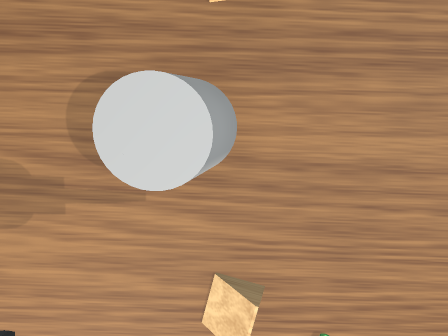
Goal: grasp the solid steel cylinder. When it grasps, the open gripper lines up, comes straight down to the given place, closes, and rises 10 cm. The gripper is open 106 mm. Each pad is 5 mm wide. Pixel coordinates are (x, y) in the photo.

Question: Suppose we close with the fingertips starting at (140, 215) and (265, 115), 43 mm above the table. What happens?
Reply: It slips out as the fingers close.
